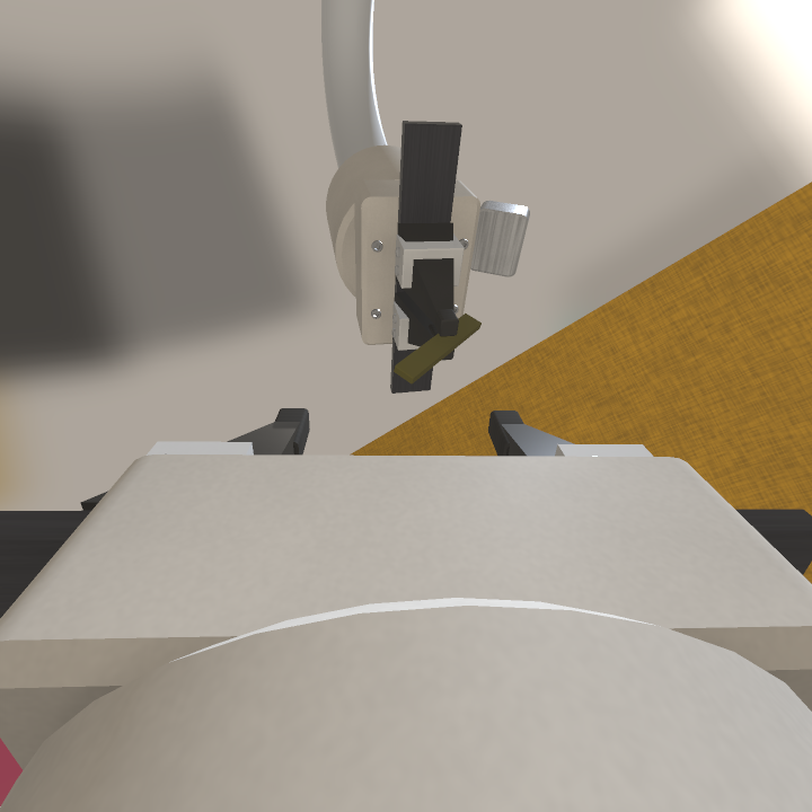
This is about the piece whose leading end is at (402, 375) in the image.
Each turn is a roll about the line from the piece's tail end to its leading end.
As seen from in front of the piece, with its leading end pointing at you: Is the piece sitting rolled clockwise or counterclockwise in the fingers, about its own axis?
clockwise
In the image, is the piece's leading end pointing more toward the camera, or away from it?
toward
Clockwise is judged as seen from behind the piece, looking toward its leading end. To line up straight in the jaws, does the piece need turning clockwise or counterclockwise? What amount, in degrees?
clockwise, 11 degrees
